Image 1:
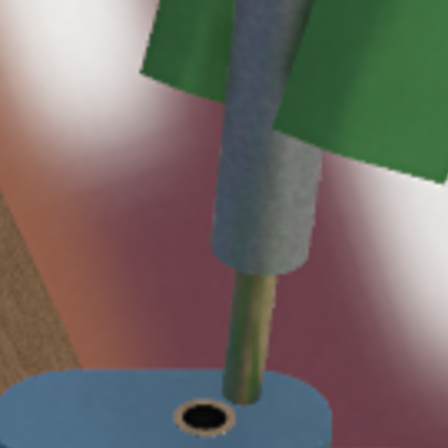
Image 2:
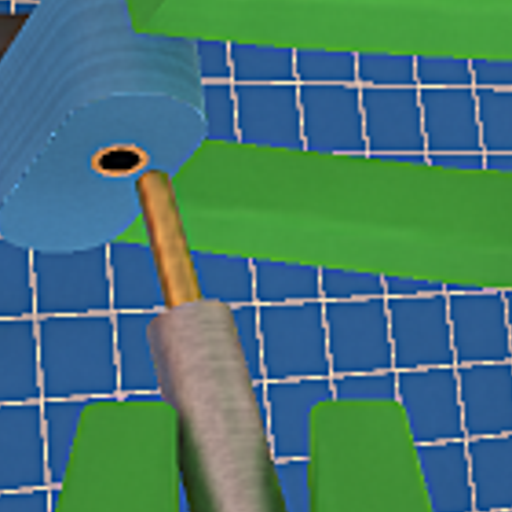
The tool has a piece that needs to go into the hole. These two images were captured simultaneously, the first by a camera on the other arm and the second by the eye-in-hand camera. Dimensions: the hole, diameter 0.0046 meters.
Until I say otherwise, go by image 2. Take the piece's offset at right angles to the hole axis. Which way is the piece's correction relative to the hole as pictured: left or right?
Left

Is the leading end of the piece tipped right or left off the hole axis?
left

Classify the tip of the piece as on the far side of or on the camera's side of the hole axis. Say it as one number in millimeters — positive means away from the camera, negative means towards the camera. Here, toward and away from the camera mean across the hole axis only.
-2

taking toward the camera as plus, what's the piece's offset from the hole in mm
+2 mm

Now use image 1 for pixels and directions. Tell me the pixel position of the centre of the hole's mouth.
[204, 417]

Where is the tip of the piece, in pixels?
[240, 396]

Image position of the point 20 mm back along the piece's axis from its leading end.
[261, 228]

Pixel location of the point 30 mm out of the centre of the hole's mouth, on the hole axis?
[209, 146]

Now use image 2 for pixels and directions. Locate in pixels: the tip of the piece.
[151, 176]

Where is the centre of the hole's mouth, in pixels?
[119, 160]

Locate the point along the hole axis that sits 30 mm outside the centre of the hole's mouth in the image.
[142, 412]

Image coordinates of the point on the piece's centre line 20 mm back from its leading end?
[193, 339]

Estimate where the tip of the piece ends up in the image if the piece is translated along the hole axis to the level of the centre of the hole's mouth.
[148, 147]

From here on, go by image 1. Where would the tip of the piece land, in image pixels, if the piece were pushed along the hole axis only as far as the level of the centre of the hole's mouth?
[239, 428]

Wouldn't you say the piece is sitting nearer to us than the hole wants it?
Yes

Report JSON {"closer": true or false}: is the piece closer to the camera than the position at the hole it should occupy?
{"closer": true}
